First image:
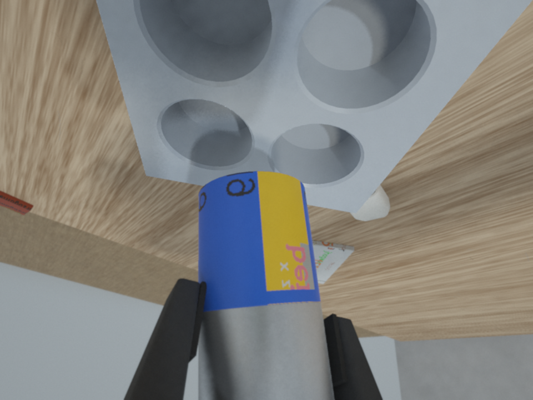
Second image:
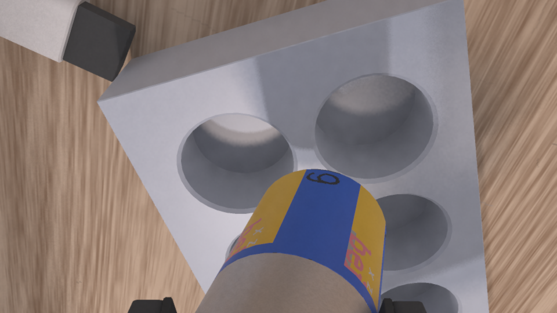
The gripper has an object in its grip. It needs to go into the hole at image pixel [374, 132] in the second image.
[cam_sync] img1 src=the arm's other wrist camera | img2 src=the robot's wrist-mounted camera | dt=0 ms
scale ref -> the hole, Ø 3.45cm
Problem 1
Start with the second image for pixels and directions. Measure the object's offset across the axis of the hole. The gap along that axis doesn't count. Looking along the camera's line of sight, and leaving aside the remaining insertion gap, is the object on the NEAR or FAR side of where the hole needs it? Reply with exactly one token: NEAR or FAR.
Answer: FAR
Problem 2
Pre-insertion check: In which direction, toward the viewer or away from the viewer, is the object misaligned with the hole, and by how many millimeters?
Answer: Away from the viewer, 8.0 mm
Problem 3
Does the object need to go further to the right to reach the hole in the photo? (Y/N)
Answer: Y
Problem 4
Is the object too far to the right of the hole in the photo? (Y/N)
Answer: N
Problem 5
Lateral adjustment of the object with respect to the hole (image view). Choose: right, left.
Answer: Right
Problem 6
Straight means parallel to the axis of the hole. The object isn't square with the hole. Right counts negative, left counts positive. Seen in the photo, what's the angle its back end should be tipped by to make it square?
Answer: -13°
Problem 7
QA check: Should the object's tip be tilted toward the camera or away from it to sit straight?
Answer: The tip should be tilted 10° toward the camera.
